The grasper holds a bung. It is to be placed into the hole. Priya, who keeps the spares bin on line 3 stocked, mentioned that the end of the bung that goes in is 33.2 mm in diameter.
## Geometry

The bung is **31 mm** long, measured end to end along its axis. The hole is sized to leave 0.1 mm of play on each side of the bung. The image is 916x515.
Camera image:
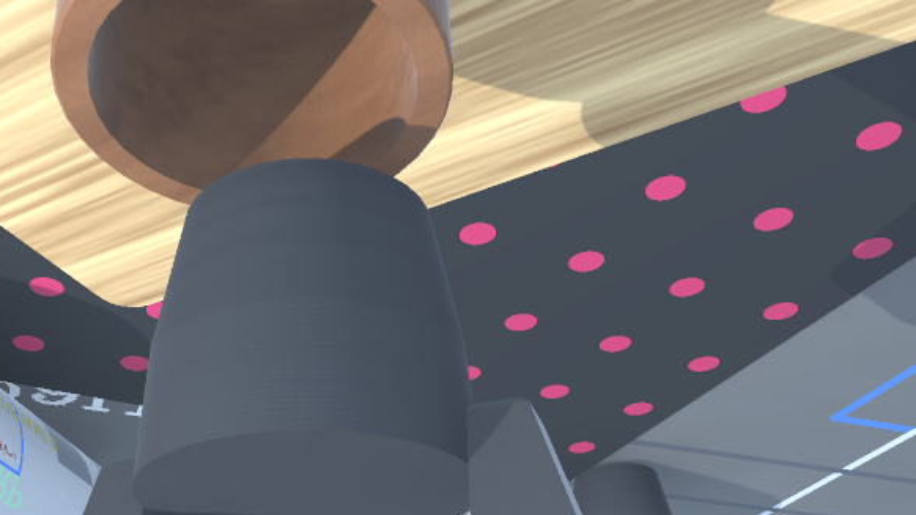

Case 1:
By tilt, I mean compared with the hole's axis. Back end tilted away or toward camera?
away

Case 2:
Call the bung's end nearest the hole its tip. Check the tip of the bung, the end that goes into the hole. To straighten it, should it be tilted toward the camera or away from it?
Away from it

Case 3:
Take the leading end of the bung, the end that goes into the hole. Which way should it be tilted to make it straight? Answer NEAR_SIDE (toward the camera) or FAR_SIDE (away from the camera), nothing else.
FAR_SIDE

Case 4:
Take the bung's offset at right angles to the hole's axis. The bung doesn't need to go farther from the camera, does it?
No, it doesn't.

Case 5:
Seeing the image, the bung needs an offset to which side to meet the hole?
The left

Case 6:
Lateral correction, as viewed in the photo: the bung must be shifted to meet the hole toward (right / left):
Left
